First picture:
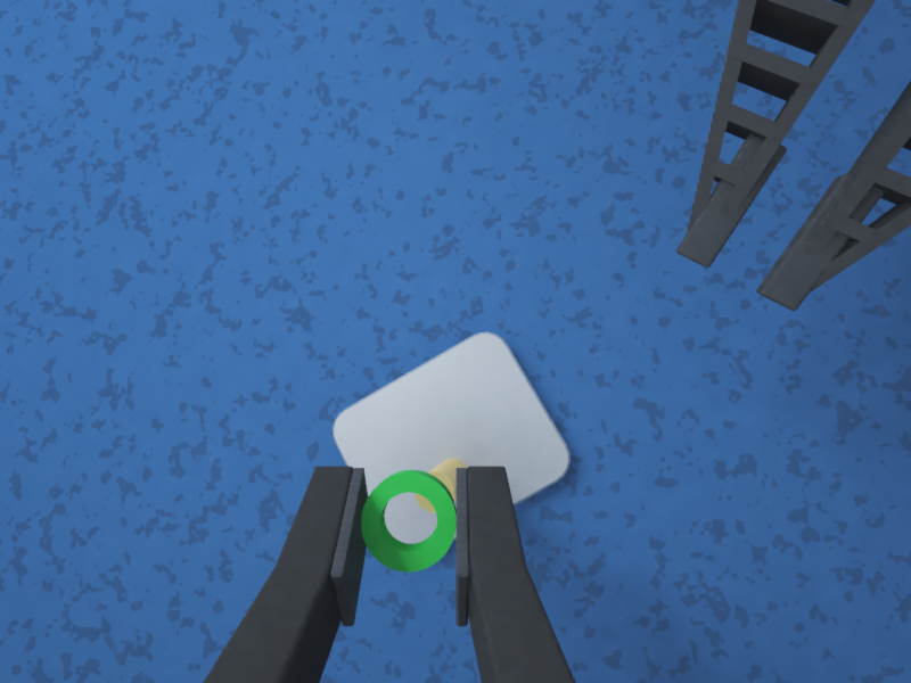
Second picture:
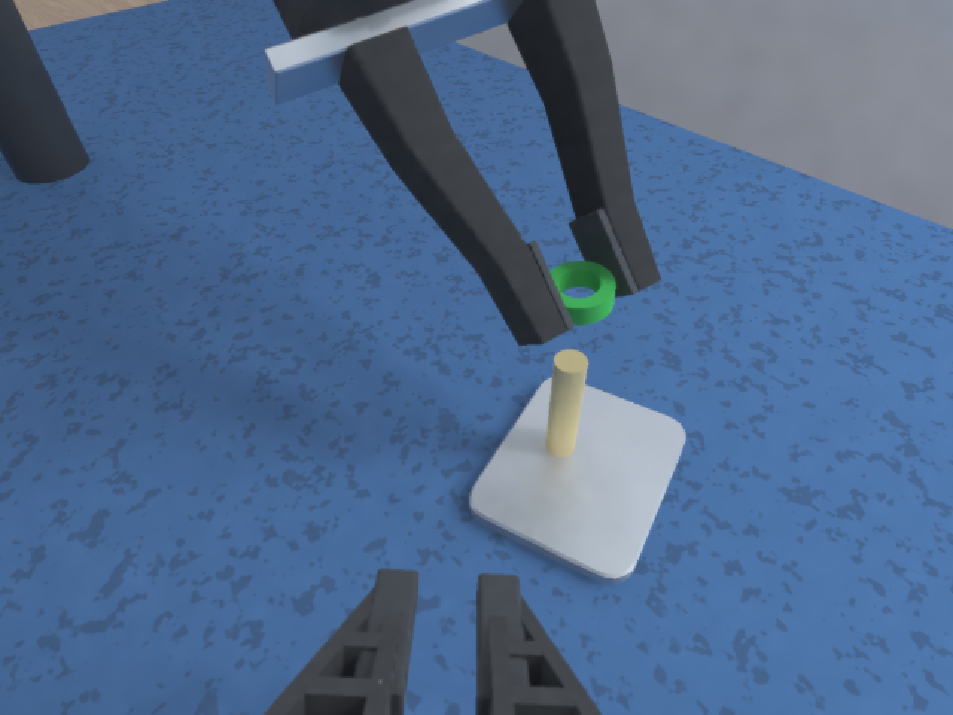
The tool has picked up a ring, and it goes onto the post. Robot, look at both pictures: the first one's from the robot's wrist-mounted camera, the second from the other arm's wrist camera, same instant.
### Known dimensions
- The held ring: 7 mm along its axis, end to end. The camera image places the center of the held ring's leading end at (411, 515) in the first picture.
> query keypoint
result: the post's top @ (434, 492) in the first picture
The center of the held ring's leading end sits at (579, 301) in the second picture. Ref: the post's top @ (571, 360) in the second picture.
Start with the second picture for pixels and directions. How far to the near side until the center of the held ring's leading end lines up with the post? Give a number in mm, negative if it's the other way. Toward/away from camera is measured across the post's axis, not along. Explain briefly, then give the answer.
Leading end at (579, 301), post at (571, 360)
Gap along the axis ≈ 22.5 mm
Pushed straight on, it lands at (572, 355)
Its miss has a component of 6.0 px to the far side
Scale that way ≈ 2.19 px/mm
Offset = 6.0 / 2.19 = 2.7 mm
So: 2.7

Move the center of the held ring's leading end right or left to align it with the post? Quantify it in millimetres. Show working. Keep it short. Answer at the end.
Leading end at (579, 301), post at (571, 360)
Gap along the axis ≈ 22.5 mm
Pushed straight on, it lands at (572, 355)
Its miss has a component of 0.3 px right
Scale that way ≈ 3.15 px/mm
Offset = 0.3 / 3.15 = 0.1 mm
So: 0.1 mm left

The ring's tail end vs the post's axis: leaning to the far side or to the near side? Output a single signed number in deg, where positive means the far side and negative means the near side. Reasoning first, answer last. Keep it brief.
If it were straight, the ring would be seen about 51° from end-on
It's seen about 47° from end-on
Its tail end leans 51 - 47 = 4° to the near side, so its leading end points to the far side
So: -4

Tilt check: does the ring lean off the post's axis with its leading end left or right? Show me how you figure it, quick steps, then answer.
Leading end at (579, 301)
10 mm back along its center line: (579, 275)
If it were straight, that would be at (582, 274)
The difference has a component of 3.0 px left
At about 3.55 px/mm, that's 3.0 / 3.55 = 0.8 mm
Its tail end leans asin(0.8 / 10) = 5° that way, so its leading end points right
So: right

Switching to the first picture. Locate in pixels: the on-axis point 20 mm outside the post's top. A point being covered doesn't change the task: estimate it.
(421, 505)

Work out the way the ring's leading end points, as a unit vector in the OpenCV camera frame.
[0.00, 0.14, 0.99]

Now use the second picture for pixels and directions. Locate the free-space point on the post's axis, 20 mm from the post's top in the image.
(577, 313)

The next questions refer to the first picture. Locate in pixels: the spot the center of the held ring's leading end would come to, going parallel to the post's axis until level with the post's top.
(427, 499)
